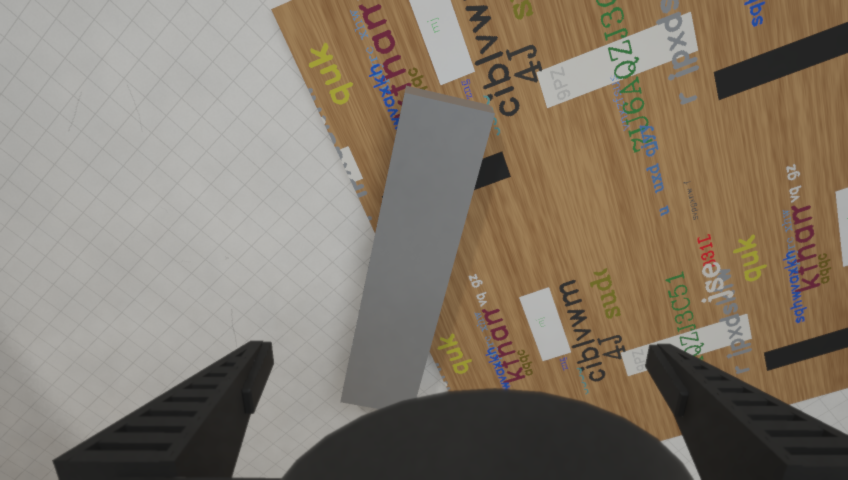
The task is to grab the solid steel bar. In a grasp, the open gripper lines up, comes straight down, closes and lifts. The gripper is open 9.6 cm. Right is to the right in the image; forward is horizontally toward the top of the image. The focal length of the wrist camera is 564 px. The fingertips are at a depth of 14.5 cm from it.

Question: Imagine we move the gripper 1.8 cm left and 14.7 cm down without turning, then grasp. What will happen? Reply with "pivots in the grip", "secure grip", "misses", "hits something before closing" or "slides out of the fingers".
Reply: pivots in the grip

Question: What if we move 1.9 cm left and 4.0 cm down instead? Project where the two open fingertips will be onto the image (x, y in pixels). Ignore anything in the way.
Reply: (244, 279) and (542, 282)

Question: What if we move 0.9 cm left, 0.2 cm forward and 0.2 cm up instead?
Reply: (233, 348) and (612, 351)

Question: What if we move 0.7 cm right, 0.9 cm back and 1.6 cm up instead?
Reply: (291, 425) and (694, 428)

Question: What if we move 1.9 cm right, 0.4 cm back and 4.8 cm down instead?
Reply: (364, 278) and (648, 280)
